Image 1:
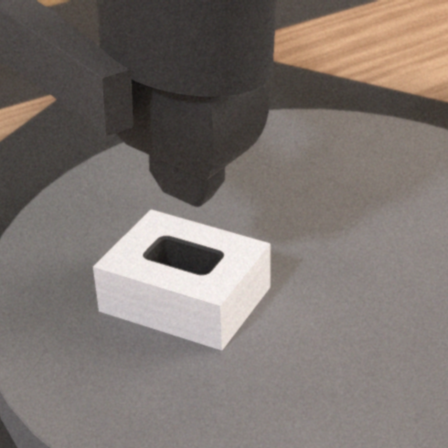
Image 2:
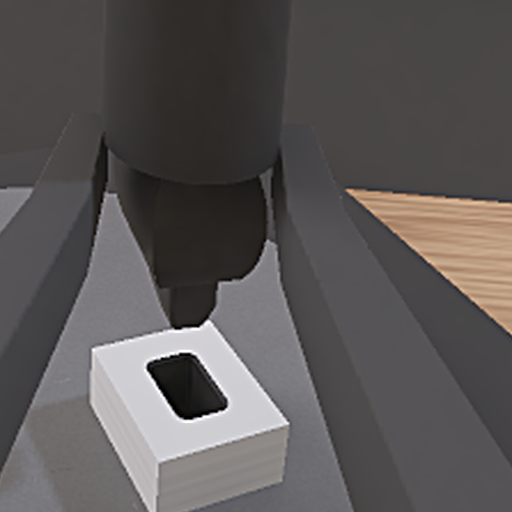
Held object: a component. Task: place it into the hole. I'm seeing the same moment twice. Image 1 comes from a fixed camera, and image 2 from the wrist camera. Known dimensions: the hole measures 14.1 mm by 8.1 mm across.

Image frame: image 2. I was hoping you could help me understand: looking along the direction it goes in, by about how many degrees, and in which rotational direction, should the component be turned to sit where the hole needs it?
9° counterclockwise

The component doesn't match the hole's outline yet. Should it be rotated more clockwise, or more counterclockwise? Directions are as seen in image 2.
It should be rotated more counterclockwise.

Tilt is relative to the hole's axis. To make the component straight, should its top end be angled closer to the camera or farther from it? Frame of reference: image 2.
It should be angled closer to the camera.

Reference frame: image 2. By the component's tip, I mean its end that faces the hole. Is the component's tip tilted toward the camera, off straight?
Yes.

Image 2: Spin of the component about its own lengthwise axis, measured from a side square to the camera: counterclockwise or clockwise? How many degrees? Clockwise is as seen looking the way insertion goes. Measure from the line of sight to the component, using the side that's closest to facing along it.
Counterclockwise, 17 degrees

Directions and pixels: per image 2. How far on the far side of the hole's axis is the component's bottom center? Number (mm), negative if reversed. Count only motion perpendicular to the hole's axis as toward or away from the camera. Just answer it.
0

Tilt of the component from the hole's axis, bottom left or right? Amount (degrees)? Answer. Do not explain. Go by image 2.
Right, 1 degree

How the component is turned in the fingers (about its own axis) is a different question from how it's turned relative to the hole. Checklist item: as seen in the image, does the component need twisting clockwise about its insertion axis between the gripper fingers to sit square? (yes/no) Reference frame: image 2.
Yes

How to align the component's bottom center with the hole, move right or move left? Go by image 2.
Right

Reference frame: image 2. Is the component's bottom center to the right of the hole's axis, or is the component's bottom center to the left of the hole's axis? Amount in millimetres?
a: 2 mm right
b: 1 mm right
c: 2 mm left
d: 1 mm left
c
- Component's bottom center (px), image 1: (187, 193)
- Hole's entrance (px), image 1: (183, 254)
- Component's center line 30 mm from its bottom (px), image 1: (186, 55)
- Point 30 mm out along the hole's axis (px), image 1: (175, 125)
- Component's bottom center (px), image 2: (180, 311)
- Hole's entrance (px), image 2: (186, 384)
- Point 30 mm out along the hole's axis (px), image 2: (198, 224)
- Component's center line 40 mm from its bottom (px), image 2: (192, 71)
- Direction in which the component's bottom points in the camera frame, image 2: [-0.05, 0.94, 0.34]
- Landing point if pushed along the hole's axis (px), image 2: (175, 384)
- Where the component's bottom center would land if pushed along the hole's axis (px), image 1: (190, 251)

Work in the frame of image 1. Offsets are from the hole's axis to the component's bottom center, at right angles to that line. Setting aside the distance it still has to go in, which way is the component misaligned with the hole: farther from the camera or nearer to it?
Farther

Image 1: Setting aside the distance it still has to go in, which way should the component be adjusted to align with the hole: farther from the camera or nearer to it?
Nearer
